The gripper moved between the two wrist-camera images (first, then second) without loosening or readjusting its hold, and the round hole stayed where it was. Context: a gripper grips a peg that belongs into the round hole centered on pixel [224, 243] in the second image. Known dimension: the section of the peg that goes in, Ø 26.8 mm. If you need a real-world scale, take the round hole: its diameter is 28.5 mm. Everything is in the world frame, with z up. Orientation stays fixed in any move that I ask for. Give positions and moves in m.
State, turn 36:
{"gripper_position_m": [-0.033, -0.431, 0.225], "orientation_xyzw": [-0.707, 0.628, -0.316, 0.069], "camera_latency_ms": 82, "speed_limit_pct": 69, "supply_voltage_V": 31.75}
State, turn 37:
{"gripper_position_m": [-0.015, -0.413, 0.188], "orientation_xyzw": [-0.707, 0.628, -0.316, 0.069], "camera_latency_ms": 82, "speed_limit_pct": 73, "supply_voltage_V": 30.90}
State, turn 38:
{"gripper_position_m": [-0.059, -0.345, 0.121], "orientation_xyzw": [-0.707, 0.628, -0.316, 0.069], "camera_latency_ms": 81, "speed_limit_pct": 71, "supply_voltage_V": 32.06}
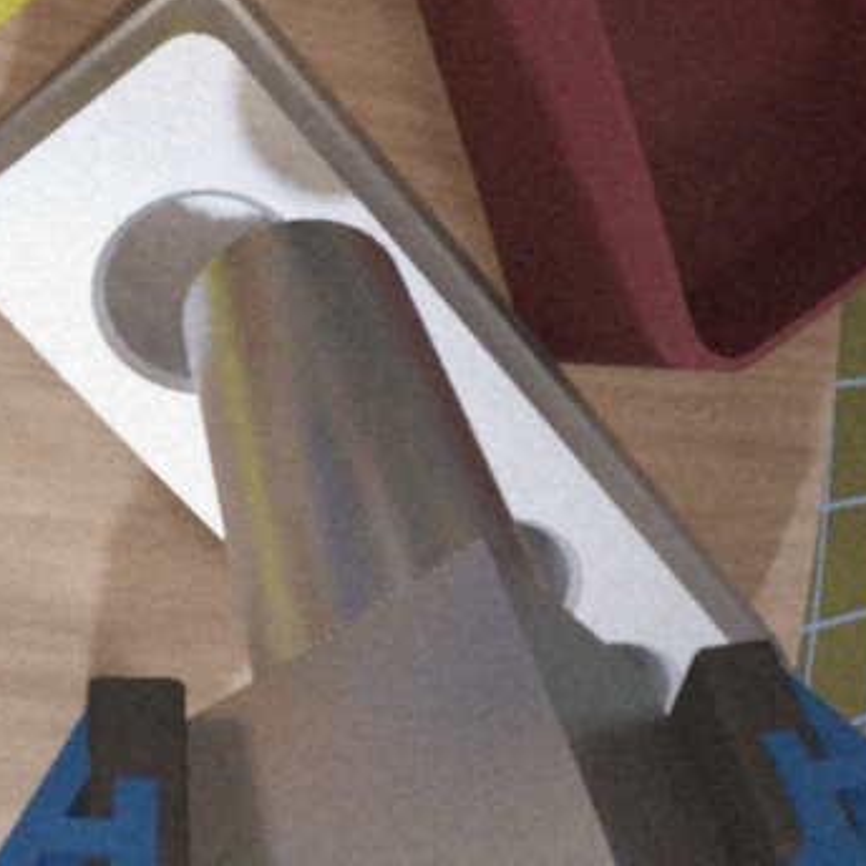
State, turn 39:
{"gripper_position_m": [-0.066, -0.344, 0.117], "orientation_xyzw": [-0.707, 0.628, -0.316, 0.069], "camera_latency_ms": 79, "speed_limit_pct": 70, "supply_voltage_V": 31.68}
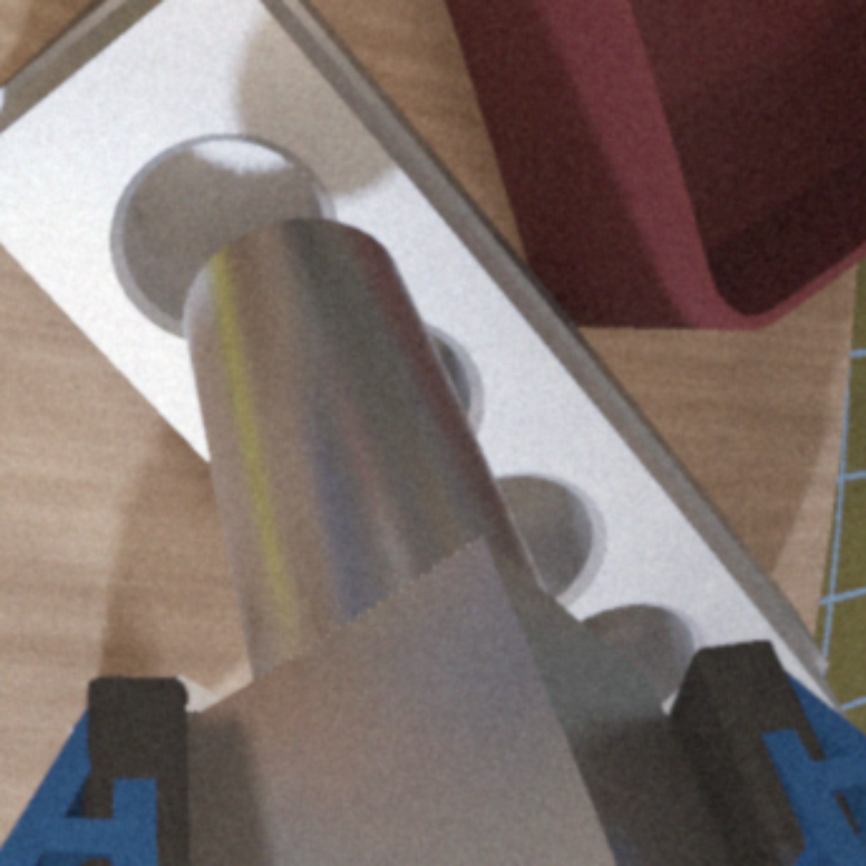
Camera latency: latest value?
79 ms
